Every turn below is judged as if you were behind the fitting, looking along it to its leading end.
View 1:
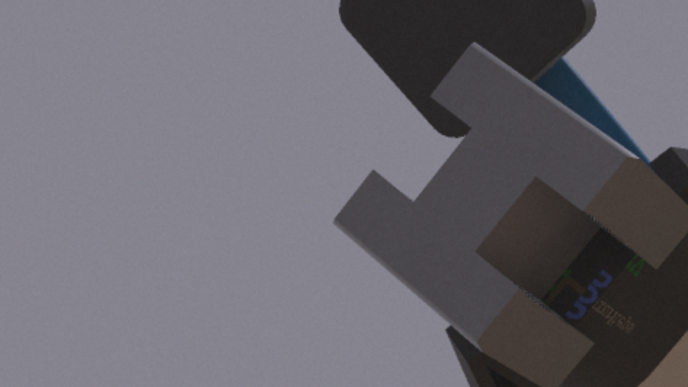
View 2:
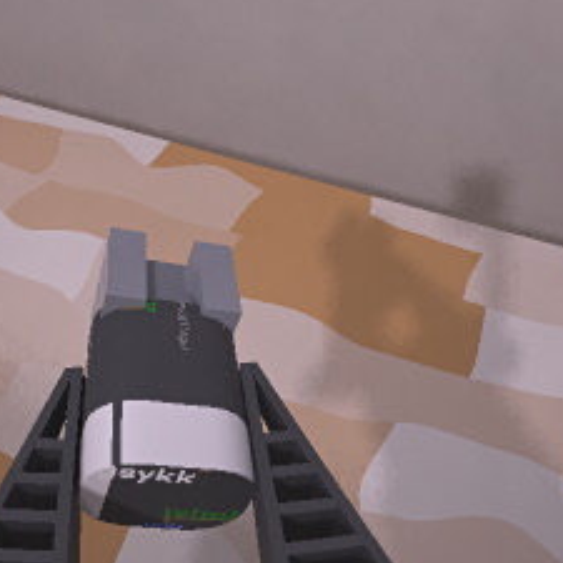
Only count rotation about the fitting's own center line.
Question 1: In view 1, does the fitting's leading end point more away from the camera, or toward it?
toward

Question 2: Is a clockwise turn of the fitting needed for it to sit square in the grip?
no
